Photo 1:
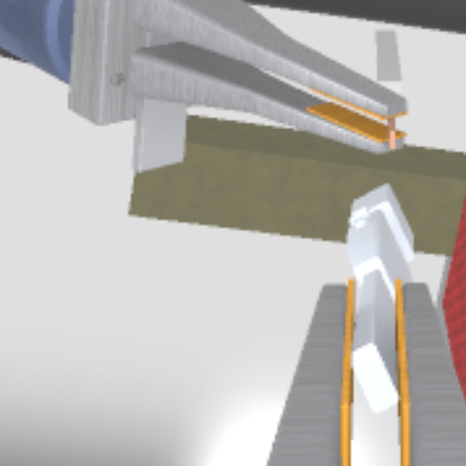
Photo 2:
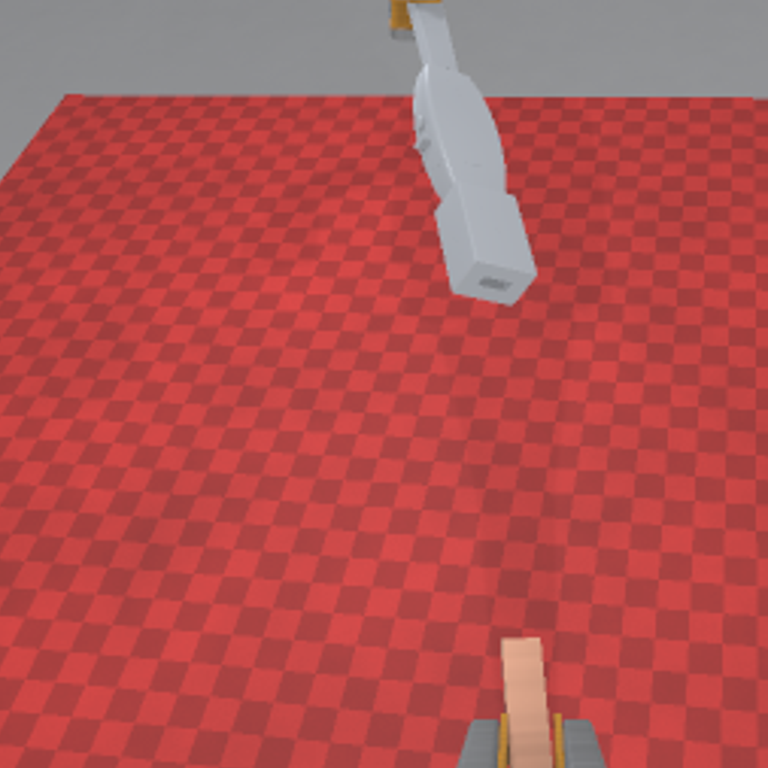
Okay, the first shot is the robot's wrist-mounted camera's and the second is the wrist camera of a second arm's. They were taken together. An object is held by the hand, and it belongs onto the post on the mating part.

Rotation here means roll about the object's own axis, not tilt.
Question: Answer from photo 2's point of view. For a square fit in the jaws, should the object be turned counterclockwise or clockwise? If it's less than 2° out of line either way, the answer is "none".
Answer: Counterclockwise

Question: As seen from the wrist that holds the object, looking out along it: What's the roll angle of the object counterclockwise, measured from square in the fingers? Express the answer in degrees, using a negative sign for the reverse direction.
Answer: 26

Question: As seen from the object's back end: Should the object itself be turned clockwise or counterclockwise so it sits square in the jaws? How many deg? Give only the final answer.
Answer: Clockwise, 26°

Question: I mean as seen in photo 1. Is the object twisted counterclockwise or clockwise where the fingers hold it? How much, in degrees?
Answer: Counterclockwise, 26°
